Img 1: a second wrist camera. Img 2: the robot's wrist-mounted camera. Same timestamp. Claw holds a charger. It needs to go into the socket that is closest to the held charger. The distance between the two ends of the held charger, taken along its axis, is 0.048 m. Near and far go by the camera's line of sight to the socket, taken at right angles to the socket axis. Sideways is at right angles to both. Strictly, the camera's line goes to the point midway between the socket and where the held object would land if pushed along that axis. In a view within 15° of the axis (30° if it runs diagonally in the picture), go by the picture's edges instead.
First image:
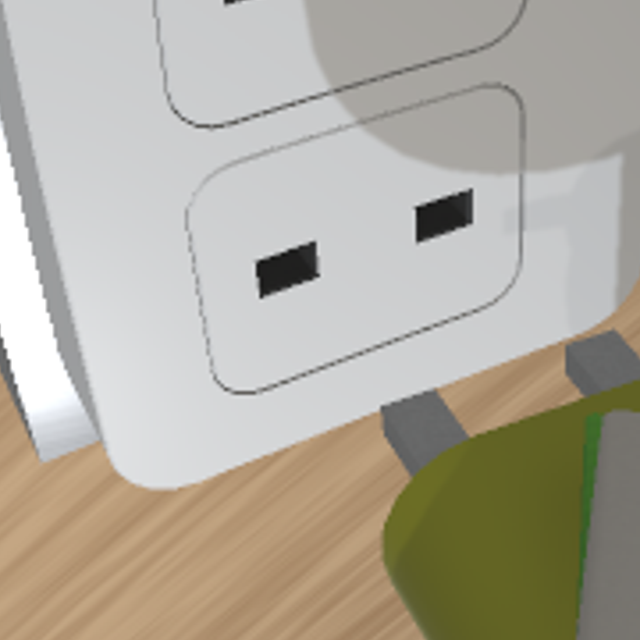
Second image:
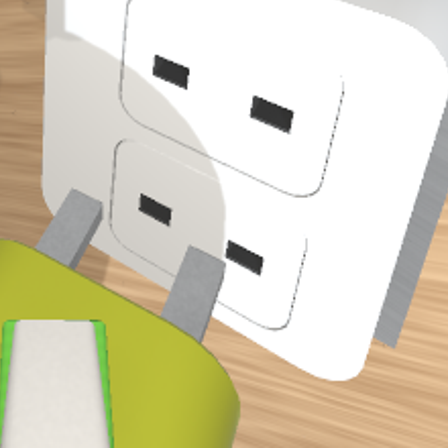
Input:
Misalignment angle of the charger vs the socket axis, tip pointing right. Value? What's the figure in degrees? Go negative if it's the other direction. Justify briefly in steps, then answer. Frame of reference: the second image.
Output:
Tip at (145,229)
10 mm back along its center line: (121,280)
If it were straight, that would be at (117,275)
The difference has a component of 5.1 px right
At about 6.79 px/mm, that's 5.1 / 6.79 = 0.8 mm
Its tail end leans asin(0.8 / 10) = 5° that way, so its tip points left
Final answer: -5
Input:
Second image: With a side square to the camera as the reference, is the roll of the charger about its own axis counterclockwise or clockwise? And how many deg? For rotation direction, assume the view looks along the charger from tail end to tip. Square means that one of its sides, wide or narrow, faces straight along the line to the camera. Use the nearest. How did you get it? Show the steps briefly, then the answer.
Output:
Across its tip, its midline runs from (72,193) to (225,268)
Square to the camera, that would run from (74,182) to (221,279)
So it's rolled about 13° counterclockwise
Final answer: Counterclockwise, 13°
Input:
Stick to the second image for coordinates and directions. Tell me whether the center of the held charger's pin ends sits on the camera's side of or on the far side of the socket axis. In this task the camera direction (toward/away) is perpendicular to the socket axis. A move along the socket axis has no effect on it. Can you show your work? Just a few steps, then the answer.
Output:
The second image: tip at (145,229), socket at (219,92)
The first image: tip at (499,377), socket at (367,241)
Let g be the gap along the axis, d the offset away from the second image's camera, and s the offset to the right in the second image
s ≈ 1.2 mm
In the second image it looks 26.3 mm out along the axis: 0.68 g + 0.74 d = 26.3
In the first image it looks 20.7 mm out along the axis: 0.68 g - 0.53 d - 0.5 s = 20.7
Solving: g = 34.4 mm, d = 3.9 mm
Final answer: Far side
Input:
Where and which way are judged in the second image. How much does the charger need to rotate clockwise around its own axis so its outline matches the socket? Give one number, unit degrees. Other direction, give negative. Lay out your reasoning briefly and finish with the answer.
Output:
Across its tip, its midline runs from (72,193) to (225,268)
Matched to the socket, that would run from (72,193) to (225,268)
So it's rolled about 0°
Final answer: 0
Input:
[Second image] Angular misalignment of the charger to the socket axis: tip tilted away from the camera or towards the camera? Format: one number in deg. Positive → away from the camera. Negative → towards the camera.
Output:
-2
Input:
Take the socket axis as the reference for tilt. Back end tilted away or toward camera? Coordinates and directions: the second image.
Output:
away
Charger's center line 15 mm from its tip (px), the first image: (562,459)
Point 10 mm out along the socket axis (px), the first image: (402,285)
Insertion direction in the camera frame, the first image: [-0.55, -0.65, 0.53]
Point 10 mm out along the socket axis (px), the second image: (201,122)
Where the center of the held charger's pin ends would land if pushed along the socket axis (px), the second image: (216,108)
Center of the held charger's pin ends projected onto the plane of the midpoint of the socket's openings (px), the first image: (365,214)
